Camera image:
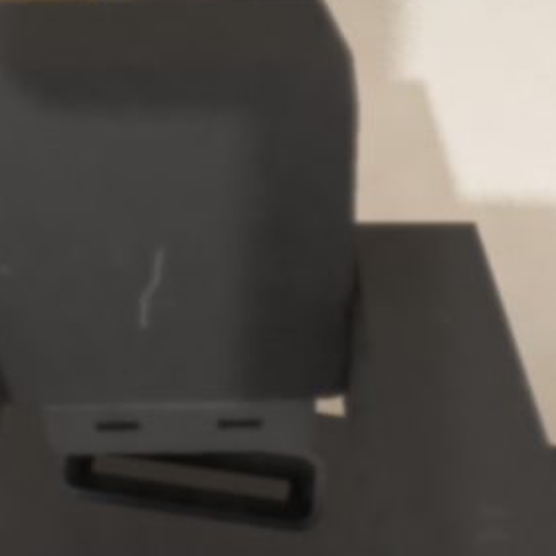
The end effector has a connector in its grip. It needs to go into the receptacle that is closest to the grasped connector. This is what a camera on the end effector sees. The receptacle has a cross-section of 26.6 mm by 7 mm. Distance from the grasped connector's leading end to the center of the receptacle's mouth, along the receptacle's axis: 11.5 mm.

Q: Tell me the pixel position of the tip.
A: [183, 423]

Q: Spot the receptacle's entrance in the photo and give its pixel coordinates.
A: [189, 473]

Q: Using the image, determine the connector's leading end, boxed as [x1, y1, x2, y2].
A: [51, 392, 315, 455]

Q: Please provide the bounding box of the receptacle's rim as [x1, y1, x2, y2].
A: [64, 427, 315, 521]

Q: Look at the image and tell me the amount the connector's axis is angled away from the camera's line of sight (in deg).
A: 32

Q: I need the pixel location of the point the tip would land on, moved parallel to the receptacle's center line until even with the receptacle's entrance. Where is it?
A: [188, 473]

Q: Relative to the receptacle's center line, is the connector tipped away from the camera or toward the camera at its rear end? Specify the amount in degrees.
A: 6° away

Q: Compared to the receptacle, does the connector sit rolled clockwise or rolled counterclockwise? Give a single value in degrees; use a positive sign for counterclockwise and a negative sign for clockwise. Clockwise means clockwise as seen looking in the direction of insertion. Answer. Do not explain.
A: 9

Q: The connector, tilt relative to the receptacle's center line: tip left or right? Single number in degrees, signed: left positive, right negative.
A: -1

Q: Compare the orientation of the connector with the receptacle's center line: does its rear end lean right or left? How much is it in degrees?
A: 1° left
